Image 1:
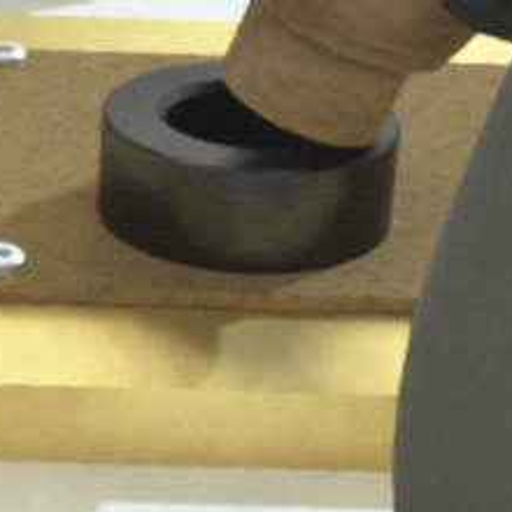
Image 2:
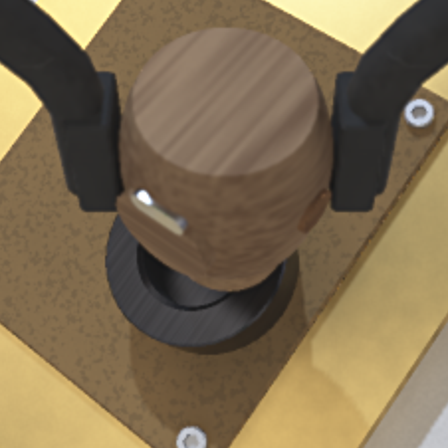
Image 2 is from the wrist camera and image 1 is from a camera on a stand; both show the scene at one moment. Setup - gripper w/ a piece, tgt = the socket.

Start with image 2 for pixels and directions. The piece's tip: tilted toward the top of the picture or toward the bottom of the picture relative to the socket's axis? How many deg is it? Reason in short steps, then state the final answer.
Tip at (228, 242)
30 mm back along its center line: (226, 143)
If it were straight, that would be at (175, 193)
The difference has a component of 49.8 px toward the top of the picture
At about 6.71 px/mm, that's 49.8 / 6.71 = 7.4 mm
Its back end leans asin(7.4 / 30) = 14° that way, so its tip points toward the bottom of the picture
Answer: Down, 14°
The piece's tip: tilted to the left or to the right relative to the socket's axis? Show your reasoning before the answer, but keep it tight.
Tip at (228, 242)
30 mm back along its center line: (226, 143)
If it were straight, that would be at (175, 193)
The difference has a component of 46.8 px to the right
At about 6.83 px/mm, that's 46.8 / 6.83 = 6.9 mm
Its back end leans asin(6.9 / 30) = 13° that way, so its tip points to the left
Answer: Left
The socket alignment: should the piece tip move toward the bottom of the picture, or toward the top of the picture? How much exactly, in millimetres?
Down, 0.2 mm
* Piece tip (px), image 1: (297, 102)
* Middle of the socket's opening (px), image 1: (251, 113)
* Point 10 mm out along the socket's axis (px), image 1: (257, 27)
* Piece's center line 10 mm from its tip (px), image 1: (336, 22)
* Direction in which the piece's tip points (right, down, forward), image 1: [-0.36, 0.78, 0.51]
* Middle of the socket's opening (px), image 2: (193, 251)
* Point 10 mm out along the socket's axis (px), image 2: (176, 237)
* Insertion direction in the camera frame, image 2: [0.24, 0.29, 0.93]
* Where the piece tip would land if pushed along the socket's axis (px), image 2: (233, 247)
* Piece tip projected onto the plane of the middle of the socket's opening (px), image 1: (295, 133)
